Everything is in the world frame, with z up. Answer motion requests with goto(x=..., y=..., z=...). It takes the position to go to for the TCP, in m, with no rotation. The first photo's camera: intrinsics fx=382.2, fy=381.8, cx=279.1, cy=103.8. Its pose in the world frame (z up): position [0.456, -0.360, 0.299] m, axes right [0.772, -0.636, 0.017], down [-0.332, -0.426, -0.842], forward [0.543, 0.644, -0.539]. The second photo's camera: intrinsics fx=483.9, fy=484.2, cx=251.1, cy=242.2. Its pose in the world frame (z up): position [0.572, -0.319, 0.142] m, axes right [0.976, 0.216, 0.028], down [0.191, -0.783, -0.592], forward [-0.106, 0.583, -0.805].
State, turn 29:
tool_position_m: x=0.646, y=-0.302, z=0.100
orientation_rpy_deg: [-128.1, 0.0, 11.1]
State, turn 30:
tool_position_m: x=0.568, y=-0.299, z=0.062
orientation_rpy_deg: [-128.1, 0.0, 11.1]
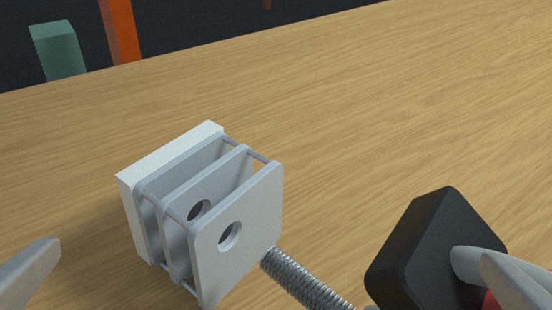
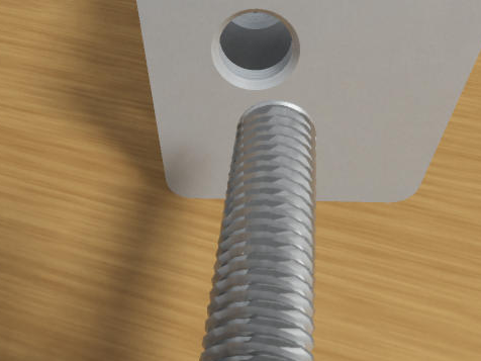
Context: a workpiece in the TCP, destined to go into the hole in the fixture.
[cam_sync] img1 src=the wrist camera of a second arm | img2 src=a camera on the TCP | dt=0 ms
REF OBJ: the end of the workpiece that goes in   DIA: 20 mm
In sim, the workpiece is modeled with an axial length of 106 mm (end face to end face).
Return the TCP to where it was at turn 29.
goto(x=0.646, y=-0.302, z=0.100)
